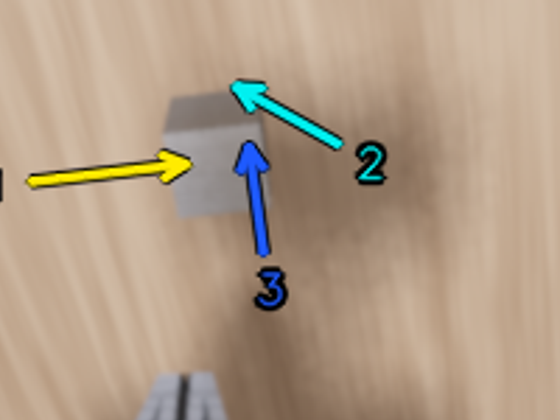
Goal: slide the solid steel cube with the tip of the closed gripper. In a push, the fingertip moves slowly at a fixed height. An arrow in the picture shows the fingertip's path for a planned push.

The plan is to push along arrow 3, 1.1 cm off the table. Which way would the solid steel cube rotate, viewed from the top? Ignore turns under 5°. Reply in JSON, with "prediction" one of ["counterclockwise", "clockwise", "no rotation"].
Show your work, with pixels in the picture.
The push goes from [263, 252] to [248, 146].
In the picture, it goes mostly up.
The center of mass is at [219, 151].
The push's line passes right of the center of mass.
Pushing up, right of the center of mass, turns it counterclockwise.
Answer: {"prediction": "counterclockwise"}
